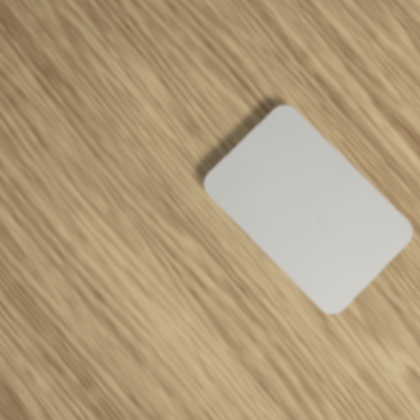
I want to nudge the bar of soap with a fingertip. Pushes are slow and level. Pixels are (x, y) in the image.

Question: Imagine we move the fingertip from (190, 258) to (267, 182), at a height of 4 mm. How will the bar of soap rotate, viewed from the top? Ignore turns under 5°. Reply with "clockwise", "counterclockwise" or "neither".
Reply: clockwise
